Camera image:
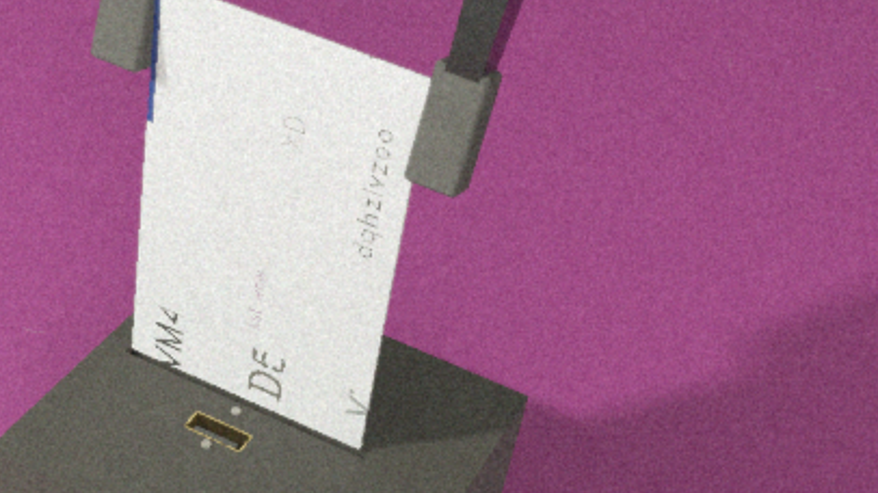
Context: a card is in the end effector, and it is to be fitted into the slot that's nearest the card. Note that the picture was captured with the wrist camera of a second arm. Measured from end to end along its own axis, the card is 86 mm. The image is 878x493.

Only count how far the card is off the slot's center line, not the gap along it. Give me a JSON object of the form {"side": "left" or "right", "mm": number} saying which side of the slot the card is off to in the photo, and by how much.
{"side": "left", "mm": 0.7}
